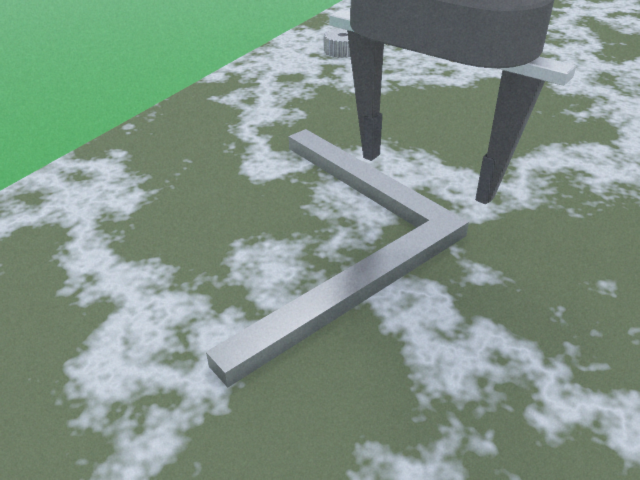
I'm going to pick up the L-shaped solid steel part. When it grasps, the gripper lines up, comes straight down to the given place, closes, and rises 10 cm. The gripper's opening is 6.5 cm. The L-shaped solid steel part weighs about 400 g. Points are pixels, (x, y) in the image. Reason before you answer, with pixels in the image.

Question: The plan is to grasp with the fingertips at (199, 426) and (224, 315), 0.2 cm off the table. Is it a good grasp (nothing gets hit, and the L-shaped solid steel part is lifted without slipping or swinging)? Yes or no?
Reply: Way in: clear.
The fingers overlap it by 0.8 cm from their tips.
They meet a corner or a slope.
That's too steep for friction to hold.
Answer: No
